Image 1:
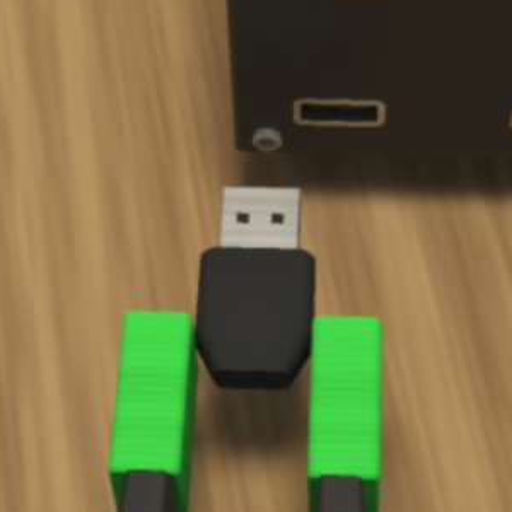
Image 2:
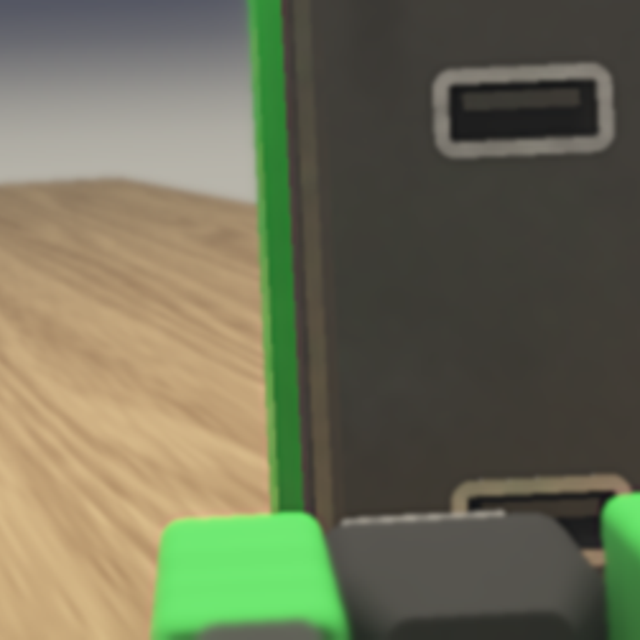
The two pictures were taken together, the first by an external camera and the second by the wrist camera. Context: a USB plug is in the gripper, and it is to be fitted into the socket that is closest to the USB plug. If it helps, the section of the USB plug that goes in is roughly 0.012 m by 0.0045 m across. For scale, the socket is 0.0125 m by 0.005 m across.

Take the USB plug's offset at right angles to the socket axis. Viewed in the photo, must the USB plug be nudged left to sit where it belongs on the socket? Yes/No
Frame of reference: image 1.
No
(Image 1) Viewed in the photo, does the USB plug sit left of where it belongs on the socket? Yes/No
Yes
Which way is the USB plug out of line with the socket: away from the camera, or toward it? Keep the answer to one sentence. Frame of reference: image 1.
It is out of line toward the camera.
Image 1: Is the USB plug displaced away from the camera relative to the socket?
No
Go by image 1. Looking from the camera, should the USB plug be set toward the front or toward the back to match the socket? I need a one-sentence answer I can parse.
It should be set toward the back.
